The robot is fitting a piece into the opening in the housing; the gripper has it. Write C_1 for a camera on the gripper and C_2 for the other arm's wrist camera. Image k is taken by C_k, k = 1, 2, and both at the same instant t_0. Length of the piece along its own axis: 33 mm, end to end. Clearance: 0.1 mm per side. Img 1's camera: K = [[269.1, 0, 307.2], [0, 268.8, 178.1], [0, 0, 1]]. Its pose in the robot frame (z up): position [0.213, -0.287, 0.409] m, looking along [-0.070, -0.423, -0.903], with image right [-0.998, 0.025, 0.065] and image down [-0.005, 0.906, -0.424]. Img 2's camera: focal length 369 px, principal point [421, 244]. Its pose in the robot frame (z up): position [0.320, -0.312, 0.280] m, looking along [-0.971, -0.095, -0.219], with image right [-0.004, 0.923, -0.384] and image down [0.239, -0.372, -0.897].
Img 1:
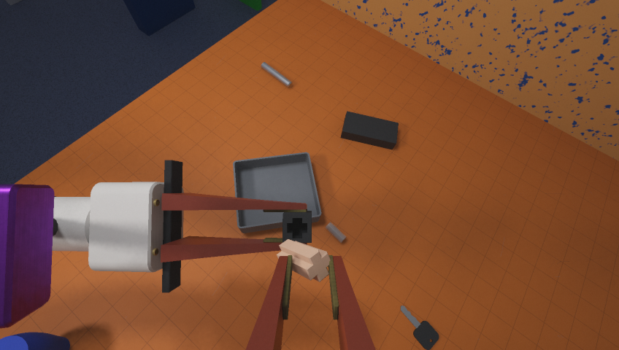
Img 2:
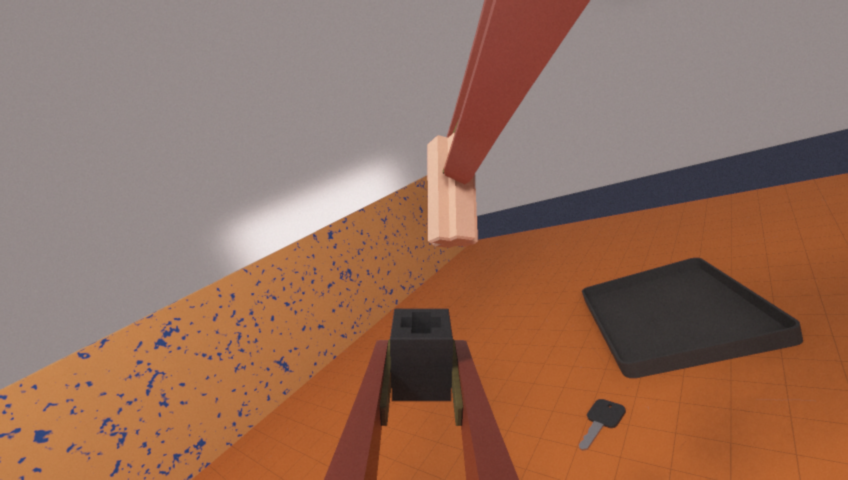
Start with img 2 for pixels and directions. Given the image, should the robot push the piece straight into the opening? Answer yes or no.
No. Tilt the piece's rear end 31° toward the camera, pivoting on its tip. Twist it 28° clockwise, as seen from its rear end. Shift the piece 10 mm left and 3 mm away from the camera. Then slide it straight in.

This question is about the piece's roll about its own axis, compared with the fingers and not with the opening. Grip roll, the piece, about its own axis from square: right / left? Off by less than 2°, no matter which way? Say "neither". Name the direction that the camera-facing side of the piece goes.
right

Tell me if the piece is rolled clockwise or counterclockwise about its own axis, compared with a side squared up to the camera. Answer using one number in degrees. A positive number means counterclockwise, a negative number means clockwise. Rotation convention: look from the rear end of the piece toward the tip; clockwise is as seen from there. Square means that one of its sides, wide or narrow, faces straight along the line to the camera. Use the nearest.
33
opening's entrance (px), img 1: [297, 228]
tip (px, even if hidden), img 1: [288, 252]
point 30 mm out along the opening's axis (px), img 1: [294, 235]
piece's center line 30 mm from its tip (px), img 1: [316, 264]
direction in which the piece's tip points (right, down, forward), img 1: [-0.51, 0.04, 0.86]
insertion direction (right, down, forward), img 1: [0.01, 0.04, 1.00]
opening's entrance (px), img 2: [421, 322]
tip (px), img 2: [453, 243]
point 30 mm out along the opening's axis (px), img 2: [421, 236]
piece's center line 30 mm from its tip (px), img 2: [451, 151]
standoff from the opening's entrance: 29 mm
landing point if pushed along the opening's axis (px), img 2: [450, 328]
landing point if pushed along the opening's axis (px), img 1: [291, 242]

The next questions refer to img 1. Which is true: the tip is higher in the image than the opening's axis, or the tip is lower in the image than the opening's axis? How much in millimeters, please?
lower, 9 mm

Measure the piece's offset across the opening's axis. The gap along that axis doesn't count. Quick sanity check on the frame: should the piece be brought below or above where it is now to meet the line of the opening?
Above
